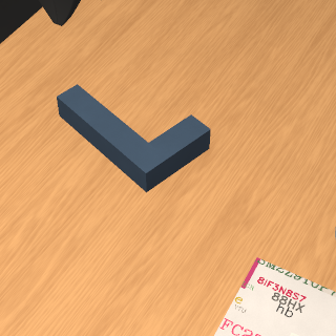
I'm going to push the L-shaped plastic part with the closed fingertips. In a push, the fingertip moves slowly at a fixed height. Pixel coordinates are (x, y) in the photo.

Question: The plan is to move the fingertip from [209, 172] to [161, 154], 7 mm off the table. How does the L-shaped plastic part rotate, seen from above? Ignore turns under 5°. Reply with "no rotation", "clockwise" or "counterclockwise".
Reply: no rotation
